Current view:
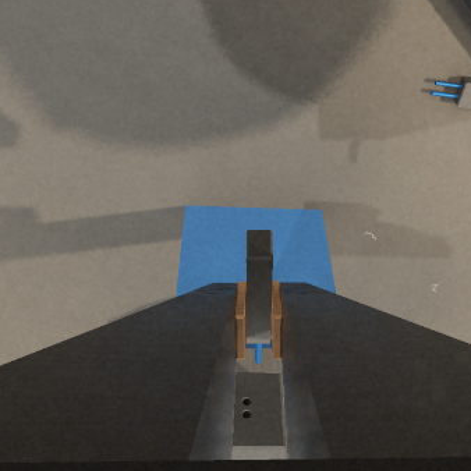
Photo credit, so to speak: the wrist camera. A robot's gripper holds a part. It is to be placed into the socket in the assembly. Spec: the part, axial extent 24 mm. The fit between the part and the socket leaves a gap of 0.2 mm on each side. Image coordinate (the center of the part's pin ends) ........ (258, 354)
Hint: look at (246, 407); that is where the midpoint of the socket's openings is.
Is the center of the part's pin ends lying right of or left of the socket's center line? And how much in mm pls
right, 1.1 mm

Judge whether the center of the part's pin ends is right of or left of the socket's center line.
right

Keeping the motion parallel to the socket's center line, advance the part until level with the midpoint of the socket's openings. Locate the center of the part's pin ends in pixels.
(254, 397)

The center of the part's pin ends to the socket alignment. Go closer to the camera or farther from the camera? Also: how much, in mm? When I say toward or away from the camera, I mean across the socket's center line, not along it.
closer, 2.1 mm

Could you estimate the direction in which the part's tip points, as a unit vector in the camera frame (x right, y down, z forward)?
[-0.02, 0.75, 0.67]

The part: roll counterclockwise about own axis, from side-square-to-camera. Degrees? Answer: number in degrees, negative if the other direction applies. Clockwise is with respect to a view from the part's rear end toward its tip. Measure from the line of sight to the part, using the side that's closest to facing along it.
1

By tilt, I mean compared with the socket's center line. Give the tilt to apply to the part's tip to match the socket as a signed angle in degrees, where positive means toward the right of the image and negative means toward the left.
-3°

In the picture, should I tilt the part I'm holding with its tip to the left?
Yes

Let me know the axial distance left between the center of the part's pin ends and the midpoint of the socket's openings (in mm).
11.9 mm
